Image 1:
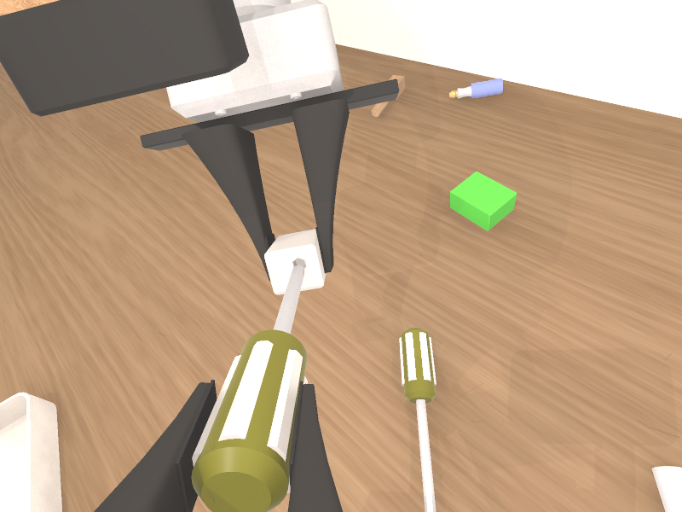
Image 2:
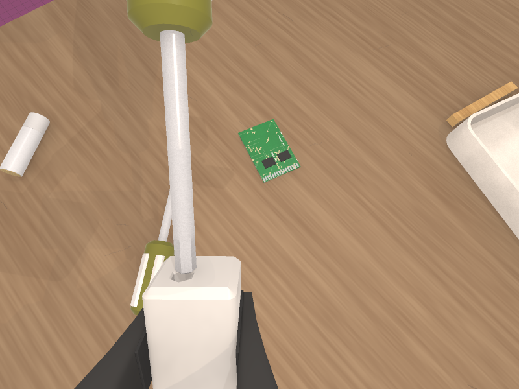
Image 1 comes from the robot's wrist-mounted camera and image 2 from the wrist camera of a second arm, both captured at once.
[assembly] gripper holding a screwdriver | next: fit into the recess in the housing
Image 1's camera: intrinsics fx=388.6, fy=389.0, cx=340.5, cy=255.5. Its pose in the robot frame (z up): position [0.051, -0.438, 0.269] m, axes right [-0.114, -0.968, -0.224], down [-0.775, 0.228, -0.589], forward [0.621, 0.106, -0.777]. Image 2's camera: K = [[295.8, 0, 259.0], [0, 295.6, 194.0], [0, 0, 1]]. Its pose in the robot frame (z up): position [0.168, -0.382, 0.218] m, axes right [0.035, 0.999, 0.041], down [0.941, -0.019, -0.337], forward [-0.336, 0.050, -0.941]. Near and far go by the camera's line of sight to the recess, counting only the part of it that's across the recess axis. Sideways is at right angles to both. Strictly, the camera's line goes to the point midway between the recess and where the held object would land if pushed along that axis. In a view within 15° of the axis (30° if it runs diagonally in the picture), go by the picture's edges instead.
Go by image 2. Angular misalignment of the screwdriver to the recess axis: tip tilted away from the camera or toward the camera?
toward
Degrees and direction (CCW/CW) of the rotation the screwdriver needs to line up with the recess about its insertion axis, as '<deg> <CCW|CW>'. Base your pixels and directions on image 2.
11 CCW
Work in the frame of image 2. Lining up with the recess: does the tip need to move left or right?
left
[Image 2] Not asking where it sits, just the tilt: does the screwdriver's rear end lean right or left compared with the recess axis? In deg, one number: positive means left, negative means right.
-1
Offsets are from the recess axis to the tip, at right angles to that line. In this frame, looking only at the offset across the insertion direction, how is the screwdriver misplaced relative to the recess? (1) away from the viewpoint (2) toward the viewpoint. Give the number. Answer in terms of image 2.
1
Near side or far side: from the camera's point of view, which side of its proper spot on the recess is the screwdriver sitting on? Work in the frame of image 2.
Far side
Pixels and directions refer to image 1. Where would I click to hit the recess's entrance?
(299, 264)
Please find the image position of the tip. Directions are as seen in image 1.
(298, 269)
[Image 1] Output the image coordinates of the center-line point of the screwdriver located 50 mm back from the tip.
(282, 330)
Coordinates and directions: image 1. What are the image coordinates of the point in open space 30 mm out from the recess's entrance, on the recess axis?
(288, 290)
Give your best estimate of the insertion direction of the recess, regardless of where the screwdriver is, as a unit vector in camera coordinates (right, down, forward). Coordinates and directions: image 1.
[0.04, -0.30, 0.95]
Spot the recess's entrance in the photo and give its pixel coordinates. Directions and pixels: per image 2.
(181, 275)
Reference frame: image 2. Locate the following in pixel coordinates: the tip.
(186, 270)
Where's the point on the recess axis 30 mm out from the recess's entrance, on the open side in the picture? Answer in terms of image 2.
(173, 168)
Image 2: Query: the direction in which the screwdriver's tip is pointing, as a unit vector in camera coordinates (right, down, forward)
[0.01, 0.98, 0.18]
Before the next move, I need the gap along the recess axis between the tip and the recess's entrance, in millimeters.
0.3 mm
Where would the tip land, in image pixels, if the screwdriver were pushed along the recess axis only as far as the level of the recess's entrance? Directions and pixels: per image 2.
(186, 271)
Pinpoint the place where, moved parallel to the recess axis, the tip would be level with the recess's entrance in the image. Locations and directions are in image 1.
(298, 269)
